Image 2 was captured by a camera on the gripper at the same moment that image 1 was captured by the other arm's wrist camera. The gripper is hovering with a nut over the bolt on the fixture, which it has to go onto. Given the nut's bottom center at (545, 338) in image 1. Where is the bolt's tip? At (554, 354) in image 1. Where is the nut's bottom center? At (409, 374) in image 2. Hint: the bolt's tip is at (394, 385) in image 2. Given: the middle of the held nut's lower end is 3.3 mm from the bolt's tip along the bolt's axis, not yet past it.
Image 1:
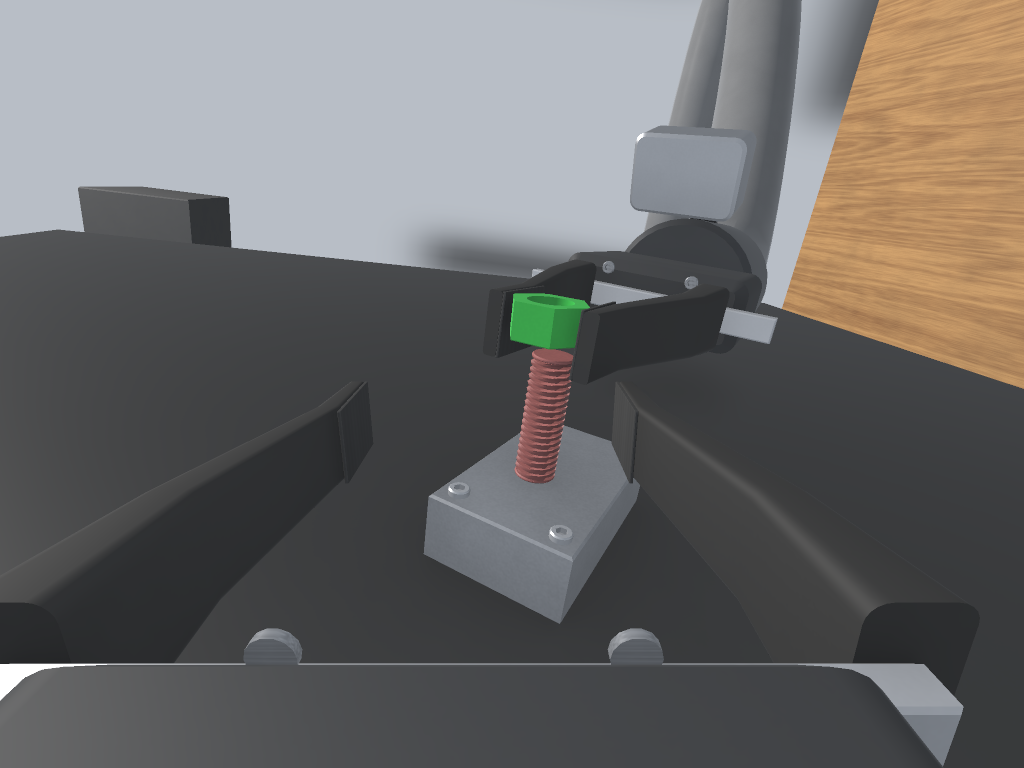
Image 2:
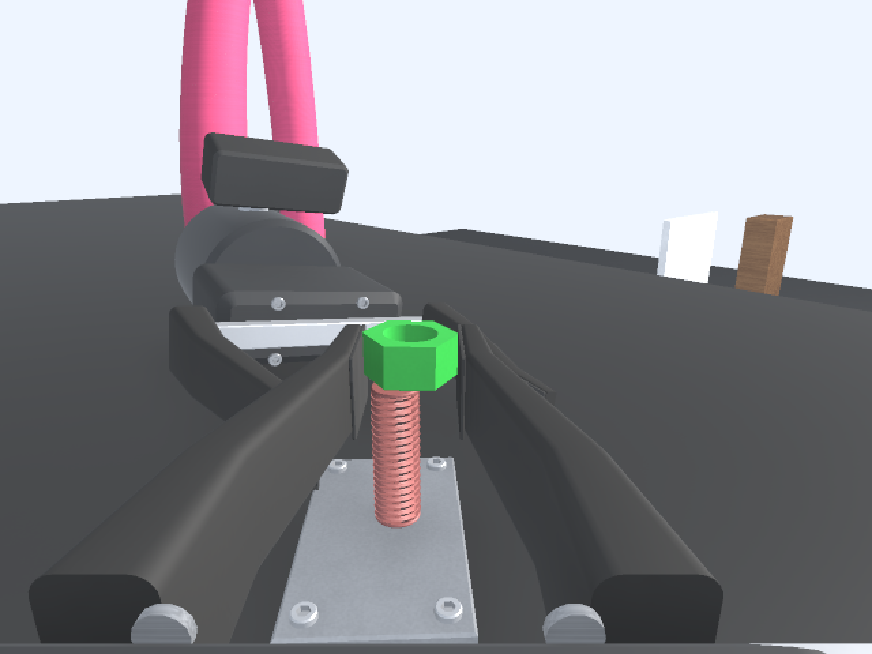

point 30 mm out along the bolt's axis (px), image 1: (573, 237)
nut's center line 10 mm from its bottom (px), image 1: (550, 301)
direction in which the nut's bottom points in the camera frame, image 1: [-0.10, 0.94, 0.33]
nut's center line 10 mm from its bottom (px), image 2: (410, 333)
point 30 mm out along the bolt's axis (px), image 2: (392, 260)
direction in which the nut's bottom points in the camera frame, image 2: [-0.03, 0.95, 0.30]
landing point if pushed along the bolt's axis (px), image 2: (410, 387)
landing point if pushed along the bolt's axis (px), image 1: (544, 350)
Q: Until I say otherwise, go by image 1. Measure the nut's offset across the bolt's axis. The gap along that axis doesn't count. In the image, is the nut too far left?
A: Yes
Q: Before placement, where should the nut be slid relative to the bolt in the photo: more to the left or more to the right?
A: It should be slid more to the right.
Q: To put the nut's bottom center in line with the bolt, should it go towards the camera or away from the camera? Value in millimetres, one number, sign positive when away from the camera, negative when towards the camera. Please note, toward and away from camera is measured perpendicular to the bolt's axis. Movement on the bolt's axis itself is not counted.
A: -2.6
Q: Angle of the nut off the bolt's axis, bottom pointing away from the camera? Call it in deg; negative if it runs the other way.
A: -1
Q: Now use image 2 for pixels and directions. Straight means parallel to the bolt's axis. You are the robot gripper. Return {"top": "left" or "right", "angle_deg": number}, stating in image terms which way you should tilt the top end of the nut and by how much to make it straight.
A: {"top": "left", "angle_deg": 2}
